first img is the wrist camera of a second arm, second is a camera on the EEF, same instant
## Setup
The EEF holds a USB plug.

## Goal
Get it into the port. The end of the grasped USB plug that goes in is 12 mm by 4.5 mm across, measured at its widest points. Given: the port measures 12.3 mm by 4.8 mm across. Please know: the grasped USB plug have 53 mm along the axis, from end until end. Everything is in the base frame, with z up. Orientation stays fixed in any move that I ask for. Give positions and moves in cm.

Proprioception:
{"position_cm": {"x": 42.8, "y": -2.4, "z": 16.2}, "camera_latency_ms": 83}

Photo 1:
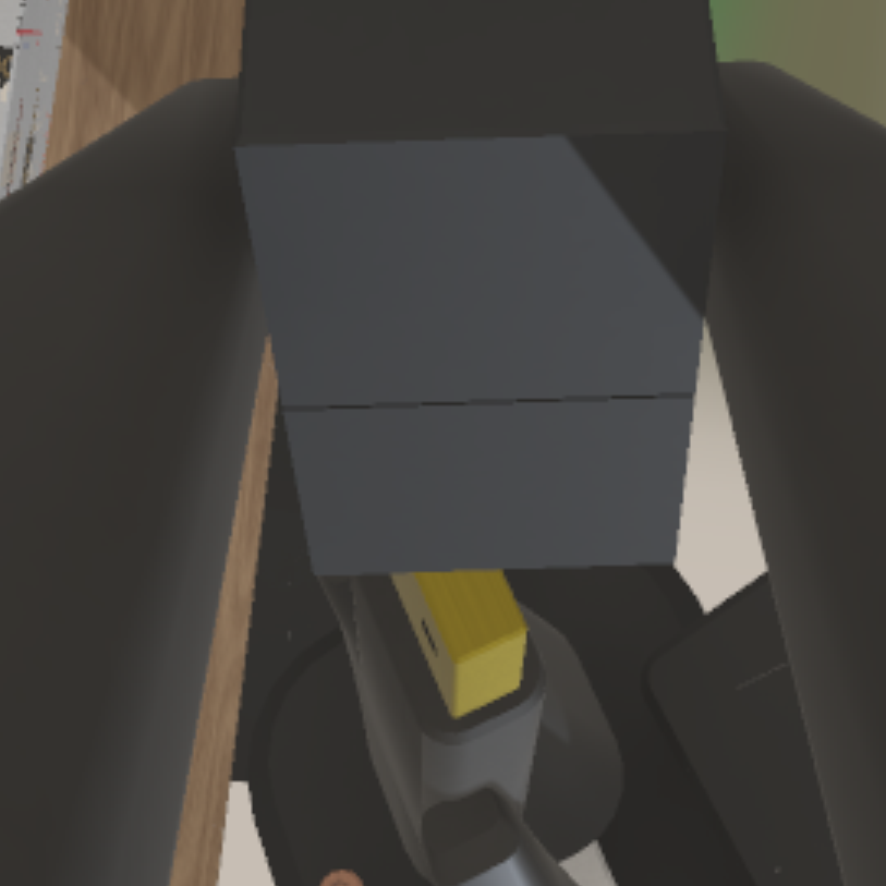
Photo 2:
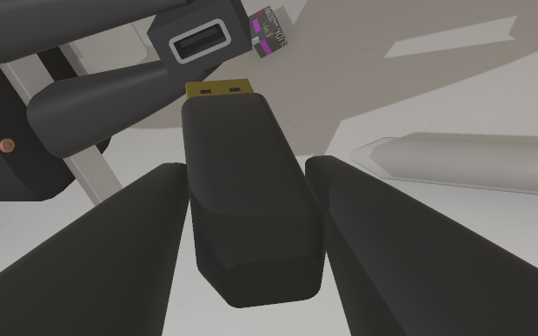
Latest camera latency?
83 ms
